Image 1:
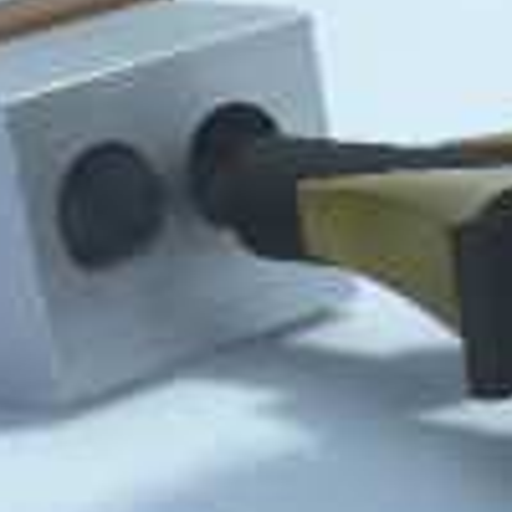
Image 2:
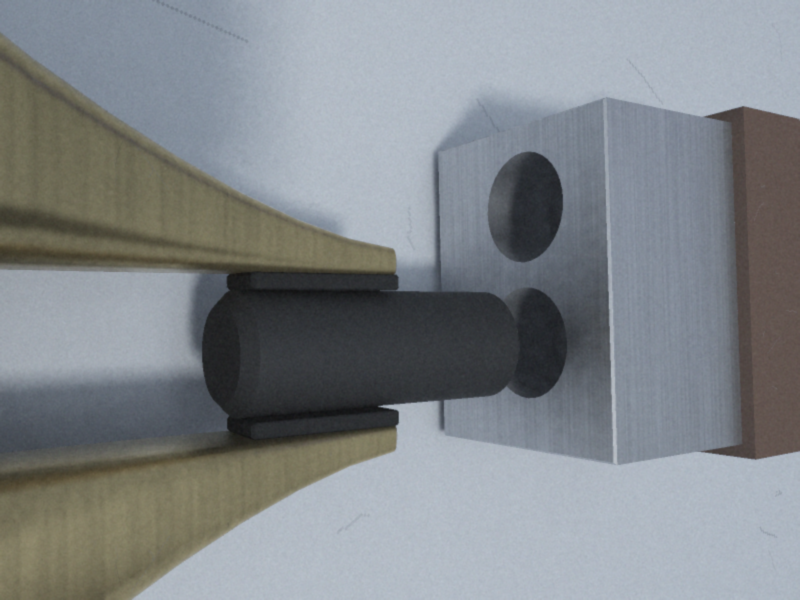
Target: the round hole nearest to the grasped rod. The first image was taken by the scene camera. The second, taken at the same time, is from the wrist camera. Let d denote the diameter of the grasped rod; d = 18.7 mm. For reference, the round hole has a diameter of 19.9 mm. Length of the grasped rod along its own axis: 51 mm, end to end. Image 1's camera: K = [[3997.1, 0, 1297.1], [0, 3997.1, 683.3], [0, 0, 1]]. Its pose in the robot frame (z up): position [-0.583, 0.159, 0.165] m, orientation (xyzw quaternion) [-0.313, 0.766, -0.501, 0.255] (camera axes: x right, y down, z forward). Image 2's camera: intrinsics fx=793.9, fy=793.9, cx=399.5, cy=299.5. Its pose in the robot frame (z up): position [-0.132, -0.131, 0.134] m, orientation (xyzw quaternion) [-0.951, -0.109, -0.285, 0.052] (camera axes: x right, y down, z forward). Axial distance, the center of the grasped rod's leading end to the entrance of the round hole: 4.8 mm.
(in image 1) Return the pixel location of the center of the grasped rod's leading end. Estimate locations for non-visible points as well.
(265, 196)
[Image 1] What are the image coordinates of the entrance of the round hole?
(238, 168)
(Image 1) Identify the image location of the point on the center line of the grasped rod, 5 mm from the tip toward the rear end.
(288, 198)
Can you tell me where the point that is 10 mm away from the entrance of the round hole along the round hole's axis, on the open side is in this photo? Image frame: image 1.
(284, 173)
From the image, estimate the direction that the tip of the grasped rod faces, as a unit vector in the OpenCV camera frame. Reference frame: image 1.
[-0.83, -0.13, 0.55]
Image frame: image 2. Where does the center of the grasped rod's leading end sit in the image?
(491, 343)
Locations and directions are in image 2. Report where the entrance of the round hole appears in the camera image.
(526, 342)
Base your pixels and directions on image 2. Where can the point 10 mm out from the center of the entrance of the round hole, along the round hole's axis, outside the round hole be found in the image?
(483, 344)
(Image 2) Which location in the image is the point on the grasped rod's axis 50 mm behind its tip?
(229, 353)
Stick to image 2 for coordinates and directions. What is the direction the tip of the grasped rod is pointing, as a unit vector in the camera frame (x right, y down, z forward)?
[0.82, 0.00, 0.57]
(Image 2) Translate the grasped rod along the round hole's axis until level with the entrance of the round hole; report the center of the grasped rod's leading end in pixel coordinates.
(511, 342)
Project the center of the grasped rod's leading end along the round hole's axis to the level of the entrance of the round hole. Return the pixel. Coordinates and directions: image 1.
(243, 194)
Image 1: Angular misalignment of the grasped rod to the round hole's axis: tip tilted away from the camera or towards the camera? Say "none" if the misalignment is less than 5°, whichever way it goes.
none
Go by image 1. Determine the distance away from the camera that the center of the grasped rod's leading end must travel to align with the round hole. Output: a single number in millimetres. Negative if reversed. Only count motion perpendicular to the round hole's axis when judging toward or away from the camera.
-1.4
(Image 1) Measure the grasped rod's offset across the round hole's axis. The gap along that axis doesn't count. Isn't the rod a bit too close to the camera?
No
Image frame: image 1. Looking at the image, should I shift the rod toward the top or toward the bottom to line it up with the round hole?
Shift it toward the top of the image.
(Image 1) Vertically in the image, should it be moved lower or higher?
Higher
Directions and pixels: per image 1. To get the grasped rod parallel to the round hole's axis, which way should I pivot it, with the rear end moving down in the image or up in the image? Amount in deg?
Down, 1°
